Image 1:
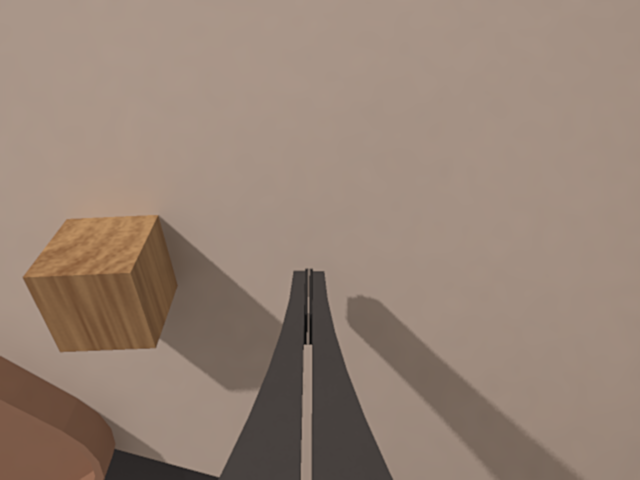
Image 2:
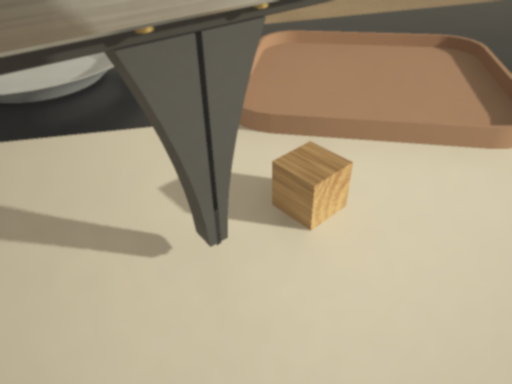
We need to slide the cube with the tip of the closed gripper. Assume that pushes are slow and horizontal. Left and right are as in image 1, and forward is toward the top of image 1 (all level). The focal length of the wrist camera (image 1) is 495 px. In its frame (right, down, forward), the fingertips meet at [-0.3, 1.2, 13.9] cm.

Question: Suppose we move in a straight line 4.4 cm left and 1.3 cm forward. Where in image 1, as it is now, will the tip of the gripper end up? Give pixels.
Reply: [141, 247]

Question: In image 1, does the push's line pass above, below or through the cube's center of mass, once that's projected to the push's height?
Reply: Above it

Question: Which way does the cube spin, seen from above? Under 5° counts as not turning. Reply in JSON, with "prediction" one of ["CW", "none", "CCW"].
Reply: {"prediction": "CCW"}
